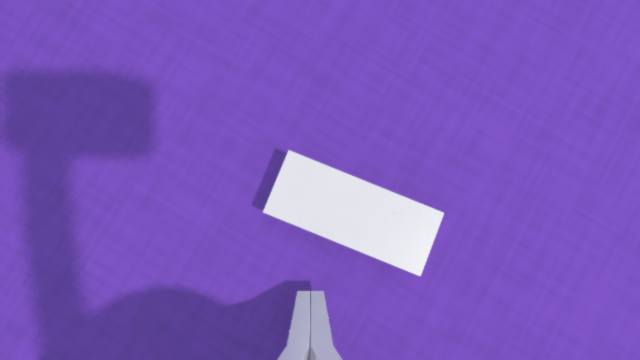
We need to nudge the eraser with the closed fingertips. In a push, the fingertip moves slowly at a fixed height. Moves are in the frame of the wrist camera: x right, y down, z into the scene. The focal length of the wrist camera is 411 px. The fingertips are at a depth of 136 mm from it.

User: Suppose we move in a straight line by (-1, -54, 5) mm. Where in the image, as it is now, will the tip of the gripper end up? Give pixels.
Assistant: (307, 154)

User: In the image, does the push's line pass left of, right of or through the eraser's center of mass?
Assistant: Left of it

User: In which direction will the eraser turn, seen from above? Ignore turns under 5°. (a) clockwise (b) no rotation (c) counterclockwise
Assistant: a
